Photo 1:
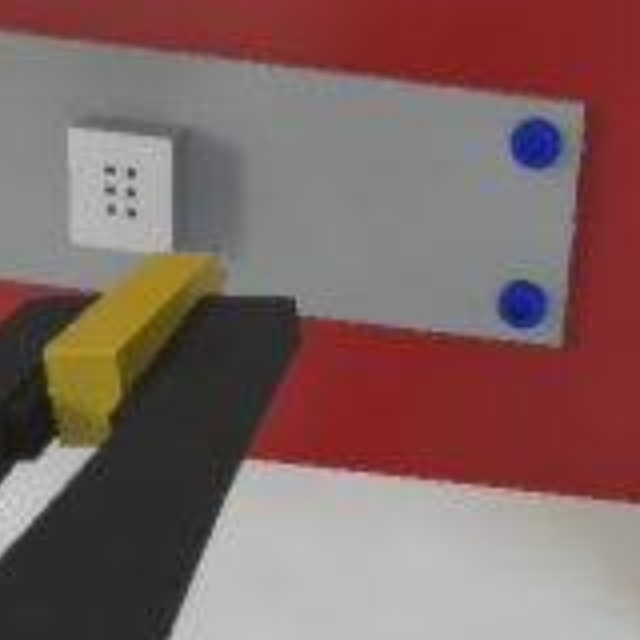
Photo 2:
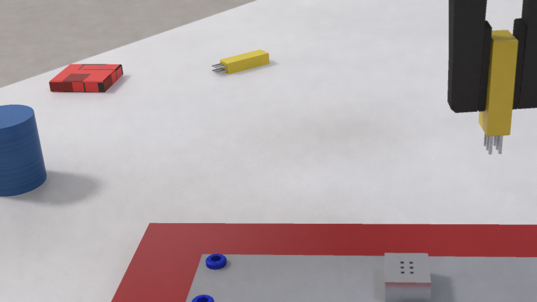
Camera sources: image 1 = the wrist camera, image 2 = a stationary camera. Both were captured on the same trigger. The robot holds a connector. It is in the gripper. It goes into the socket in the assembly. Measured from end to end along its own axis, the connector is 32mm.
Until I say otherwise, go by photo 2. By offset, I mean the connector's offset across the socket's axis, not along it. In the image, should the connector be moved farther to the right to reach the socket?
No
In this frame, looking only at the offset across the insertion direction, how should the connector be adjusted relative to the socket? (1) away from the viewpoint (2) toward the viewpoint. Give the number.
2
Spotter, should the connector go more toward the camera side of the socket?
Yes
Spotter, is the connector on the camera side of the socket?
No
